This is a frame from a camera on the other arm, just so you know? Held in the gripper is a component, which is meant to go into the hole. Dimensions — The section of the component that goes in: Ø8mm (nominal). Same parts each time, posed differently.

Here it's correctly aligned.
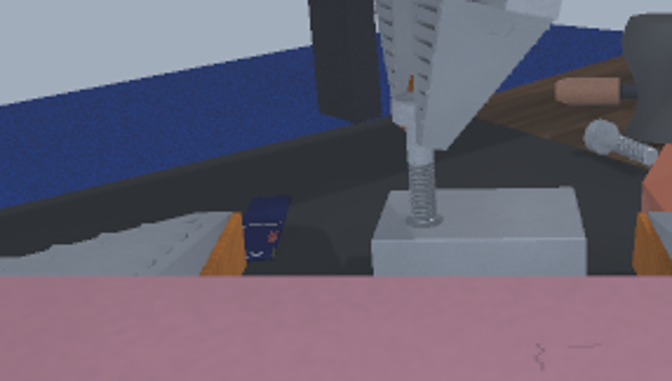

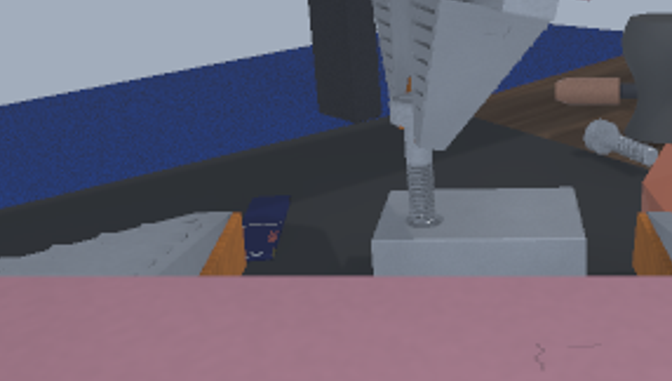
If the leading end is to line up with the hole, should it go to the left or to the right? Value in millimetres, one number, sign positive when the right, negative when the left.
0.4
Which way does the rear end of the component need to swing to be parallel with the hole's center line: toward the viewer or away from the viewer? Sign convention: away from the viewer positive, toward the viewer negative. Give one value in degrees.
0
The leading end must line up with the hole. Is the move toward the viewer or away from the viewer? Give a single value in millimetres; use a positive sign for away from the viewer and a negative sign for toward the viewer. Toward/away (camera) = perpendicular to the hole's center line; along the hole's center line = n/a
-0.6
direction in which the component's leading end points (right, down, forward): [0.05, 0.96, 0.28]

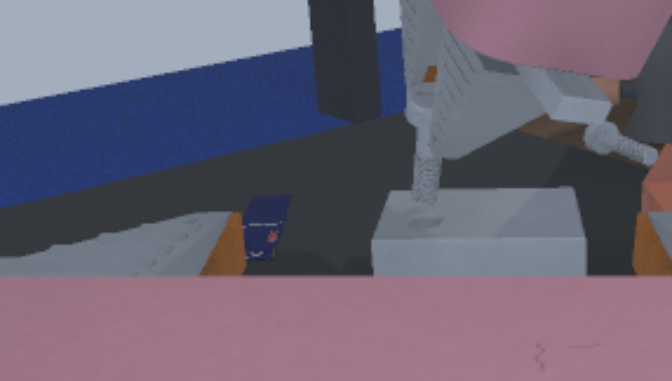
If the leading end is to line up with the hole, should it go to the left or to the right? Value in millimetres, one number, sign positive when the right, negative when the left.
-0.4
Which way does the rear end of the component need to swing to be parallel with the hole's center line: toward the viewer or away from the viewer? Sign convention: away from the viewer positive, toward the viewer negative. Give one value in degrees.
21
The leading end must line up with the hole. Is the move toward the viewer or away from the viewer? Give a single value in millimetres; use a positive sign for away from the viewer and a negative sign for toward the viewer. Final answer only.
-6.0
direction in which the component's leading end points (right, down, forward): [-0.08, 0.80, 0.59]

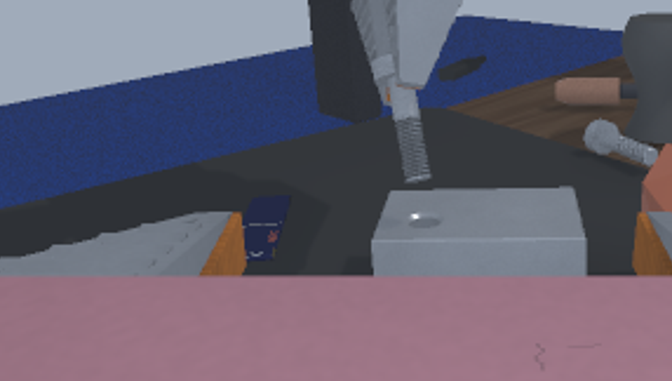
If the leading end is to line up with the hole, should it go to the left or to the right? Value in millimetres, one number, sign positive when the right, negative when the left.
1.0
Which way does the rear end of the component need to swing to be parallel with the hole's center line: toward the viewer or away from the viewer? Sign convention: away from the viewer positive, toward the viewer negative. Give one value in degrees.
-27
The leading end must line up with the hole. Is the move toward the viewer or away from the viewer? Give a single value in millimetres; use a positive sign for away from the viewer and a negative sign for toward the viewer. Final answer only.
2.0
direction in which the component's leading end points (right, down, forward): [0.19, 0.96, -0.19]
